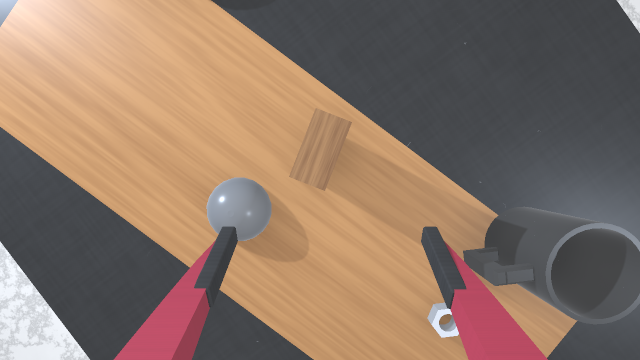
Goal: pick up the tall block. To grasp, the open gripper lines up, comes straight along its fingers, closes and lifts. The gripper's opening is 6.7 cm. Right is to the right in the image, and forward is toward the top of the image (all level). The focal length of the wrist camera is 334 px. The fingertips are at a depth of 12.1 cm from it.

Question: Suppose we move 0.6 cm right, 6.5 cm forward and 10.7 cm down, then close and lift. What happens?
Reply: It slips out of the fingers as they lift.
